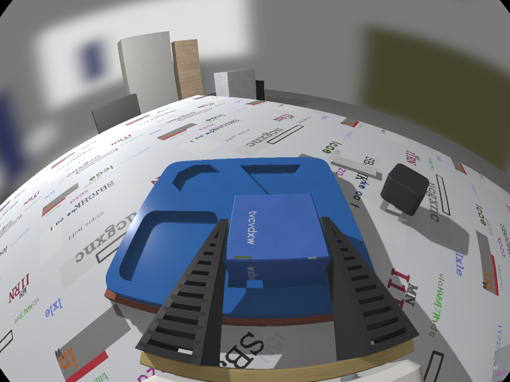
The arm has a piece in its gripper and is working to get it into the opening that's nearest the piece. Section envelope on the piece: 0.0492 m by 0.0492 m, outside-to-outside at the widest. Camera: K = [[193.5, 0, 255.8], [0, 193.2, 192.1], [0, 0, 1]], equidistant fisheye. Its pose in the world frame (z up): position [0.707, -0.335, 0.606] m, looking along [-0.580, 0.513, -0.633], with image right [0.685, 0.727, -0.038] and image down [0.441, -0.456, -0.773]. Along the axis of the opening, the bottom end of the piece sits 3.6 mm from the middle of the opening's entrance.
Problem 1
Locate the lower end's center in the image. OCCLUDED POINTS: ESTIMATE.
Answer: (274, 244)
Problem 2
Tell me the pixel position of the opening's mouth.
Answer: (276, 247)
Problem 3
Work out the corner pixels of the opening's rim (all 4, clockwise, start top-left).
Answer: (236, 215), (311, 214), (326, 284), (227, 287)
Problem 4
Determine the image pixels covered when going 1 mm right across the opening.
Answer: 1.6
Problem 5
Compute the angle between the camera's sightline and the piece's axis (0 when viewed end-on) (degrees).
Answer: 37.4 degrees
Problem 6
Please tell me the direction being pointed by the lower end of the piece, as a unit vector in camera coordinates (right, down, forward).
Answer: [0.03, 0.80, 0.60]
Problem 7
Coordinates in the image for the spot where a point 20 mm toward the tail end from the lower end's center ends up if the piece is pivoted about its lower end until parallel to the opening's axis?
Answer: (275, 223)
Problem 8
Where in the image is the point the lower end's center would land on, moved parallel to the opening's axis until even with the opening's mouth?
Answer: (274, 247)
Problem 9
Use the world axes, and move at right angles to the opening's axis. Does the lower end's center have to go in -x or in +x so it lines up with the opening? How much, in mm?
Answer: +x, 0.3 mm
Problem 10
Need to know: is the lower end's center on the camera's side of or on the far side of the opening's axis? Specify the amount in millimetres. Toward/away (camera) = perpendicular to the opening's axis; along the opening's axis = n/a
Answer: camera's side, 0.7 mm
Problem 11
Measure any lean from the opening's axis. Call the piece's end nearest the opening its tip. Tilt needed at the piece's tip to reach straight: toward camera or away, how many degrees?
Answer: Away, 2.1°
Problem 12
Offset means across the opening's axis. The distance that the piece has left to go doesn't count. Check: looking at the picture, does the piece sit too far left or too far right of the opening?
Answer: Too far left
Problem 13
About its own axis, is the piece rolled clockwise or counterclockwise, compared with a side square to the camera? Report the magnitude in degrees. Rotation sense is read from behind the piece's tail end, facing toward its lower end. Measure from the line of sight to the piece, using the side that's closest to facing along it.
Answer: counterclockwise, 5.2 degrees
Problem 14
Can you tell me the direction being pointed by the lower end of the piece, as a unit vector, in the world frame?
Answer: [0.02, -0.03, -1.00]
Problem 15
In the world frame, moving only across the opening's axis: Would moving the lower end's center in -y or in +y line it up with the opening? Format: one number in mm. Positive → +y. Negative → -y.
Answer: +1.2
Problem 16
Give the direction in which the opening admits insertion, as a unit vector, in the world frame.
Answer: [0.00, 0.00, -1.00]
